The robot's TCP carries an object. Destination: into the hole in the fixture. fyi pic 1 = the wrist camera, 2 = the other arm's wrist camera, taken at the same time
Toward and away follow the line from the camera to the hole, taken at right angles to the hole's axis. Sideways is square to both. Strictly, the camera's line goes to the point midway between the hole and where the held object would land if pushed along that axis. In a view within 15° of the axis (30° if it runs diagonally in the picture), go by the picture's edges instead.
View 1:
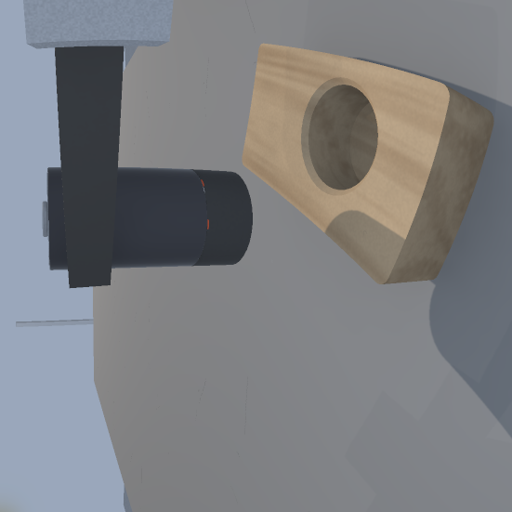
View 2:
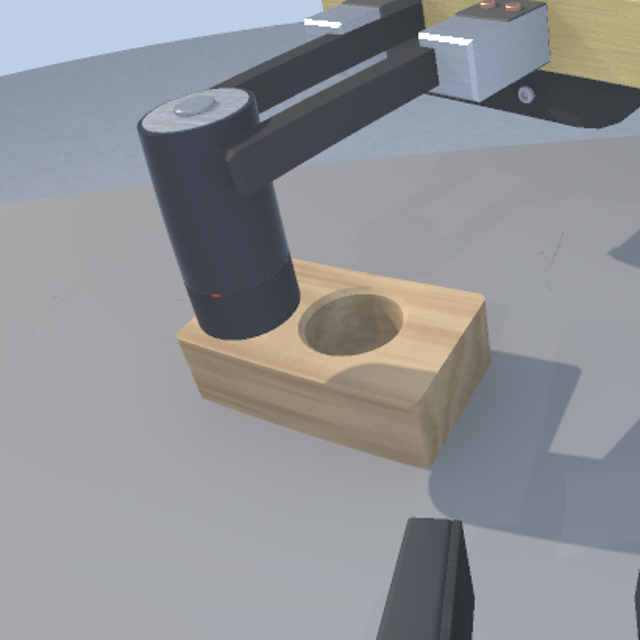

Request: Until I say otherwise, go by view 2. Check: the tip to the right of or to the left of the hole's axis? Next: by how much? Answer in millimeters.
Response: 25 mm left

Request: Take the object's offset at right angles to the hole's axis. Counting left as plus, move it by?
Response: -25 mm

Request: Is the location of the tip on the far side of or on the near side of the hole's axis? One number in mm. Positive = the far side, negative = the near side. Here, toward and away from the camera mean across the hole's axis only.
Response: -16

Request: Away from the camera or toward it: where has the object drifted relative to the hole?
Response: Toward it
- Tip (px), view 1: (230, 218)
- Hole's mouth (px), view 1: (335, 135)
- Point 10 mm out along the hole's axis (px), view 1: (307, 130)
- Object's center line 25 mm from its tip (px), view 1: (144, 217)
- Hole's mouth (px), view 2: (352, 319)
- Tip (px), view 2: (249, 307)
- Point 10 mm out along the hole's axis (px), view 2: (346, 289)
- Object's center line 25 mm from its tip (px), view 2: (221, 214)
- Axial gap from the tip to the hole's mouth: 23 mm
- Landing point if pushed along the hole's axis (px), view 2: (273, 379)
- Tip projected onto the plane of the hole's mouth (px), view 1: (295, 220)

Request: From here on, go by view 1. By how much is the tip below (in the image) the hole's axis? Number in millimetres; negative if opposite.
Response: 25

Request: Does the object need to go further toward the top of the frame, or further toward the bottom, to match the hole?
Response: Further toward the top
